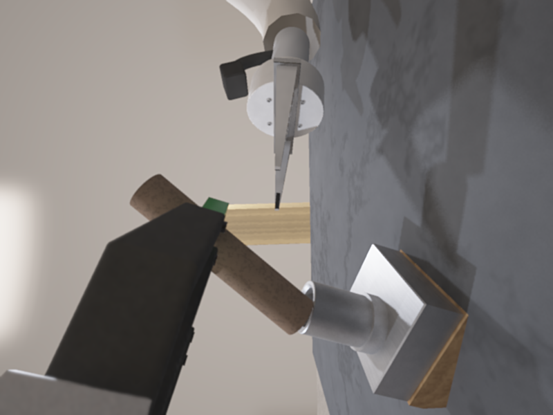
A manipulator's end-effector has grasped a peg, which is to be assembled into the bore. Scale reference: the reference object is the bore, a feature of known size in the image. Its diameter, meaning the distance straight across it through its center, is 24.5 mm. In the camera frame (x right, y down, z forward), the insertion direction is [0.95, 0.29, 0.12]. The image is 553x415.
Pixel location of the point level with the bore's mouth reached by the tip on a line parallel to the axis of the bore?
[307, 318]

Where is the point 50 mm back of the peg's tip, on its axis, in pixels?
[235, 263]

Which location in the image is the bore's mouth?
[304, 306]

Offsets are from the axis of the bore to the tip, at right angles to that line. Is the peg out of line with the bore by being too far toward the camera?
Yes

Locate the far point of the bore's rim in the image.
[299, 304]

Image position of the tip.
[299, 316]

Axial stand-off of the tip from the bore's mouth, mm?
4.9 mm

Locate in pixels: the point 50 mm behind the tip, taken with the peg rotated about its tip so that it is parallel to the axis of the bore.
[218, 295]

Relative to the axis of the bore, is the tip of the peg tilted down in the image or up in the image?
down

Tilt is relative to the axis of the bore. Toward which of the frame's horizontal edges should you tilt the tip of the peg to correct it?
Toward the top edge

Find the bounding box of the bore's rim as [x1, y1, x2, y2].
[297, 286, 312, 326]
